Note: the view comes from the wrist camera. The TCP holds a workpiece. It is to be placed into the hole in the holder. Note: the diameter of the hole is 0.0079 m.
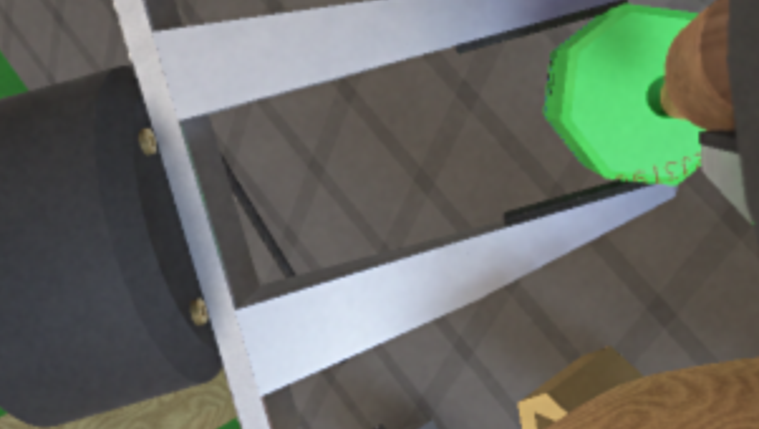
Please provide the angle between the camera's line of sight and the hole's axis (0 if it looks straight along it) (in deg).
13

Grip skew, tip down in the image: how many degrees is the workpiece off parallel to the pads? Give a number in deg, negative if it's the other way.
8

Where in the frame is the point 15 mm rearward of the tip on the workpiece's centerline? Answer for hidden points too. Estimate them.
[702, 85]

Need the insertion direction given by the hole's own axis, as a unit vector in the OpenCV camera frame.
[-0.13, -0.02, 0.99]

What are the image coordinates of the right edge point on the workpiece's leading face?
[698, 97]

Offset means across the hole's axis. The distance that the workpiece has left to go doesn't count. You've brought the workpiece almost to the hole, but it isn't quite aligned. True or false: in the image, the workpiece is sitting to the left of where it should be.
True

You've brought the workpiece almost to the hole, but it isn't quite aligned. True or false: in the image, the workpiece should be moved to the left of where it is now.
False

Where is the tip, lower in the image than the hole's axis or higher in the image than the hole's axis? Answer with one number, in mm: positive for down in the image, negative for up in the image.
-0.1

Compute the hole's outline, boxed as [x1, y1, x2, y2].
[647, 75, 687, 117]

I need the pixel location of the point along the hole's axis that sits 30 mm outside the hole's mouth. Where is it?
[708, 99]

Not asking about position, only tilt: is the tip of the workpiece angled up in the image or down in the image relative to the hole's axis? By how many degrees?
8 degrees down

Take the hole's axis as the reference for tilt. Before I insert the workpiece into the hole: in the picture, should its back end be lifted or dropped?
Dropped

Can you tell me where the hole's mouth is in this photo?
[667, 96]

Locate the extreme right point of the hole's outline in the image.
[688, 96]

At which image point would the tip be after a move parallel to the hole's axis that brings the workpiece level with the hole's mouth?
[658, 96]

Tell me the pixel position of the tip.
[681, 97]
